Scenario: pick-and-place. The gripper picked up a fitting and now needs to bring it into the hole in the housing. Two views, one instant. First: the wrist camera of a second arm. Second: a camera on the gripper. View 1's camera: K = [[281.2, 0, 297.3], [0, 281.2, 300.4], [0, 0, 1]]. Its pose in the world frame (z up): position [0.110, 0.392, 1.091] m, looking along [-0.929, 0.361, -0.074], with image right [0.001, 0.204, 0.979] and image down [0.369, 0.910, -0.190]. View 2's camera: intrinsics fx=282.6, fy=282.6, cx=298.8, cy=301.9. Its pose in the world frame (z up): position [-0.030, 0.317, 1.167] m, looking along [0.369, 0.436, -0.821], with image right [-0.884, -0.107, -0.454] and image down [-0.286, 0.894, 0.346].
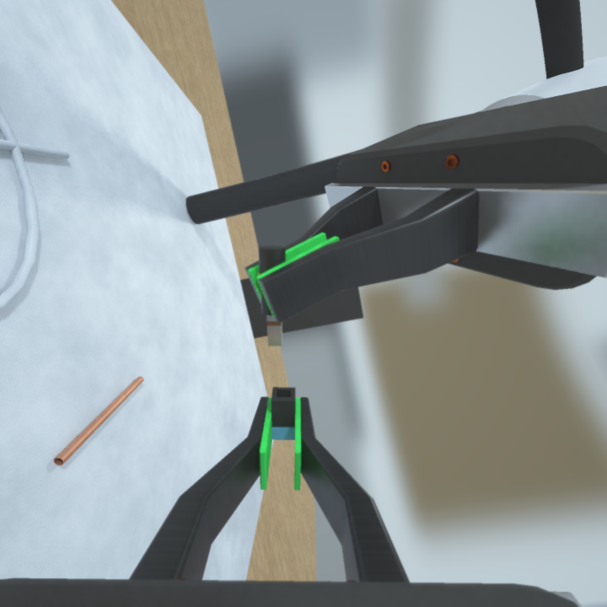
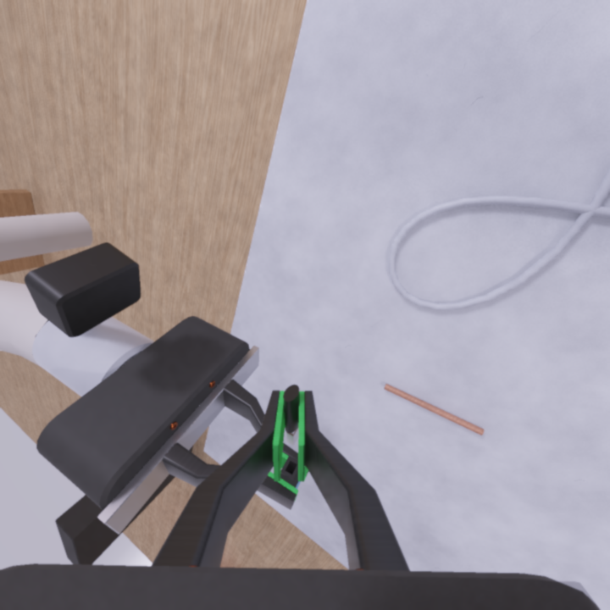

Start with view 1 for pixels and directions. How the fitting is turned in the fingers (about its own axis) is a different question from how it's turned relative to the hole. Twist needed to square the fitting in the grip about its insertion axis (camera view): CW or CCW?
CCW
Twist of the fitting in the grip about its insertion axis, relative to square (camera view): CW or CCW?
CW
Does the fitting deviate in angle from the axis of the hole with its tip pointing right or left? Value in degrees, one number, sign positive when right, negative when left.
1
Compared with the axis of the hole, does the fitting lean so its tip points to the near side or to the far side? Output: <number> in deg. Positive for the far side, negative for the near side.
1
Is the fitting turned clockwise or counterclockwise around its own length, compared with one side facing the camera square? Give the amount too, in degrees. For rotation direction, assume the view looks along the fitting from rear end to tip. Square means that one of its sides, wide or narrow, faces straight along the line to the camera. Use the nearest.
Unclear from this view: somewhere between 18 degrees clockwise and 10 degrees counterclockwise. A closer look or another angle would help.
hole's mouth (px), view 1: (283, 393)
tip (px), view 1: (275, 343)
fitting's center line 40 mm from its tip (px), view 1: (271, 247)
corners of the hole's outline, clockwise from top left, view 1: (277, 389), (290, 389), (290, 396), (276, 396)
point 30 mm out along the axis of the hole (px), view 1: (283, 334)
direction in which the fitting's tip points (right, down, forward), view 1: [0.00, 0.92, 0.39]
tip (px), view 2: (293, 439)
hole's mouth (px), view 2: (291, 467)
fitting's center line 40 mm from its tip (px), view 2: (291, 392)
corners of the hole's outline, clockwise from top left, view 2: (290, 460), (297, 464), (292, 474), (284, 470)
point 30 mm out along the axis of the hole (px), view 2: (290, 441)
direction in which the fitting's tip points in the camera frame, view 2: [0.01, 0.81, 0.59]
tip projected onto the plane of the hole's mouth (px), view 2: (293, 461)
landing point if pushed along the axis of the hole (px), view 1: (276, 393)
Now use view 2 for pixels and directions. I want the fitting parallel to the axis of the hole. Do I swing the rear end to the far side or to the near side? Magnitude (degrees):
near side, 1 degree
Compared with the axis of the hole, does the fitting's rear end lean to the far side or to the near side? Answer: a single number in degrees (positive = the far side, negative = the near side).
1
